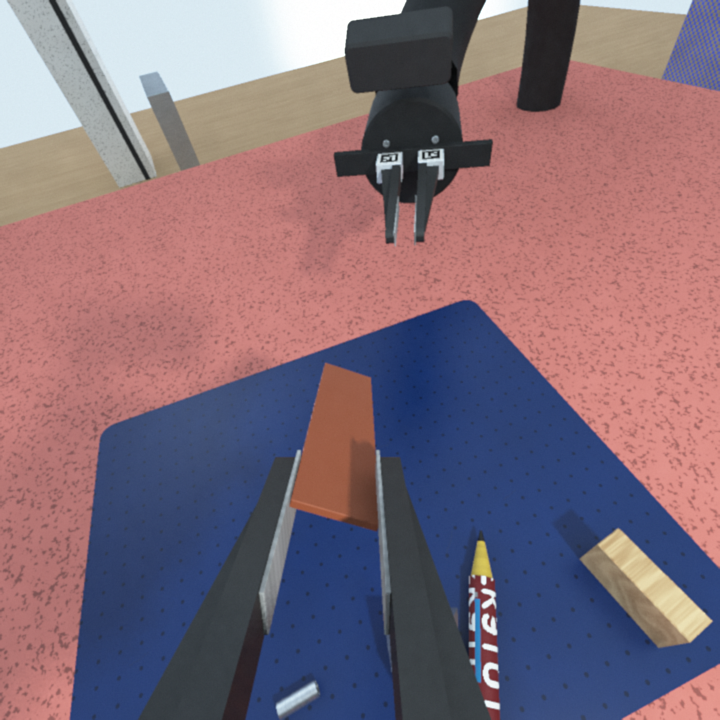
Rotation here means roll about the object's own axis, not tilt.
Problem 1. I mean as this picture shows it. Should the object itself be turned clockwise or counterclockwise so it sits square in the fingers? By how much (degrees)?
Counterclockwise, 20°
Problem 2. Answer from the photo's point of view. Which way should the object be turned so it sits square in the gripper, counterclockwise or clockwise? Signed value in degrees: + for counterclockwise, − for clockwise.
20
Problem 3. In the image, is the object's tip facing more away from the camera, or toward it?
Away
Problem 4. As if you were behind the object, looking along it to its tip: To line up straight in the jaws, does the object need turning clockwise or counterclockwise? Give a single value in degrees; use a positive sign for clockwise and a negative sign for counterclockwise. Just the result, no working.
-20
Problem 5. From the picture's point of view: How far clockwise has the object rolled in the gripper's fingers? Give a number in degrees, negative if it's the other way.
20
